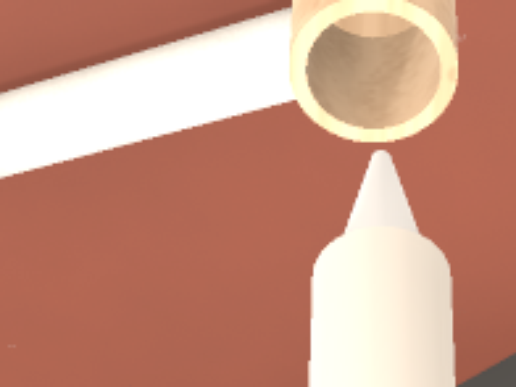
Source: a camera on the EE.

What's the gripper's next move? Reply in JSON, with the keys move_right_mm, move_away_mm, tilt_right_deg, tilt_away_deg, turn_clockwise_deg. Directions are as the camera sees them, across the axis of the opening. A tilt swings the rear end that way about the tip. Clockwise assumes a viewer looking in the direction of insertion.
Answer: {"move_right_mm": -0.8, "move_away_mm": -0.9, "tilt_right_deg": 0, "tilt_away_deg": 0, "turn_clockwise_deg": 0}

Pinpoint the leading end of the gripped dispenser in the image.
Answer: (381, 157)

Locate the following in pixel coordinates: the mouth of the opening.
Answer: (373, 72)

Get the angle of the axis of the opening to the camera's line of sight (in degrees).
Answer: 37°

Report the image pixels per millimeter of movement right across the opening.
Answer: 9.8

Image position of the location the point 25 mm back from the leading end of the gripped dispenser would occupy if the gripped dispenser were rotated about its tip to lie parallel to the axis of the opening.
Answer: (380, 350)

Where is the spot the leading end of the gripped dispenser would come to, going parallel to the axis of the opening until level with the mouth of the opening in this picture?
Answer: (381, 80)

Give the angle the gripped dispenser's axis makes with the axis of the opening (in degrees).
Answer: 0°
